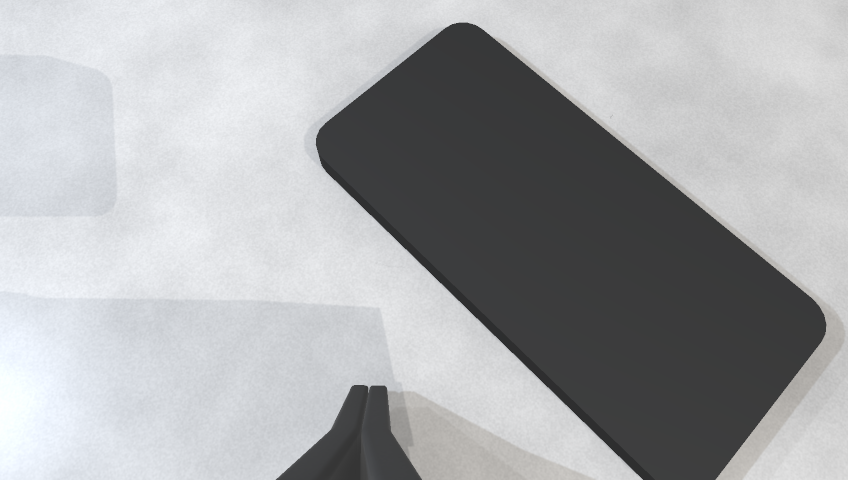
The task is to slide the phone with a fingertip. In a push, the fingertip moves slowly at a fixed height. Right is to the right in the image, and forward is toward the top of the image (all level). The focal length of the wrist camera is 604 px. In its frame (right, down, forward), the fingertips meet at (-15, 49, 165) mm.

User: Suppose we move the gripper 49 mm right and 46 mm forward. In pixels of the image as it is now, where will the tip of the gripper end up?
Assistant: (534, 262)

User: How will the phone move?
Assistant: It slides along with almost no turn.
